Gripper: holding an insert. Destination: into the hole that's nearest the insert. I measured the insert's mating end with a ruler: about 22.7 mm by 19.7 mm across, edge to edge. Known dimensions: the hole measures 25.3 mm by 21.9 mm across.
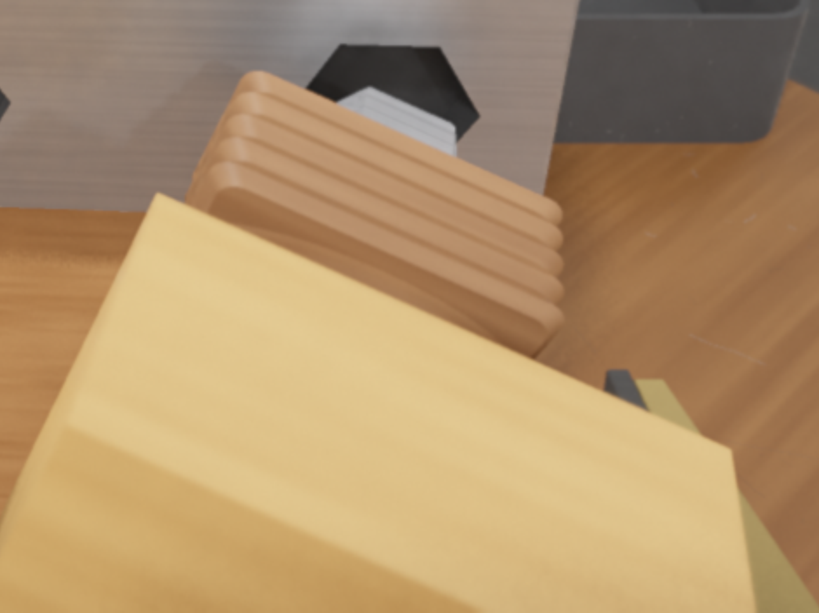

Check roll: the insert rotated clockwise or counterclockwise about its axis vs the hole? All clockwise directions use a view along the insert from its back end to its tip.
Clockwise

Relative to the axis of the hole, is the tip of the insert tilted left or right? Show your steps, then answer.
Tip at [377, 157]
50 mm back along its center line: [315, 511]
If it were straight, that would be at [414, 521]
The difference has a component of 97.2 px left
At about 11.2 px/mm, that's 97.2 / 11.2 = 8.7 mm
Its back end leans asin(8.7 / 50) = 10° that way, so its tip points right
=> Right

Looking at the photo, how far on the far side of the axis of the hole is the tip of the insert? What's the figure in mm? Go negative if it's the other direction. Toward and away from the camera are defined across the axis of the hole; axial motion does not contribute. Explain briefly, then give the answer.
Tip at [377, 157], hole at [383, 113]
Gap along the axis ≈ 9.5 mm
Pushed straight in, it lands at [372, 110]
Its miss has a component of 4.3 px toward the camera
Scale that way ≈ 6.04 px/mm
Offset = 4.3 / 6.04 = 0.7 mm
=> -0.7
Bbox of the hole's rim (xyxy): [292, 44, 476, 178]
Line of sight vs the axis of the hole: 38°
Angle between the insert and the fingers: 16°
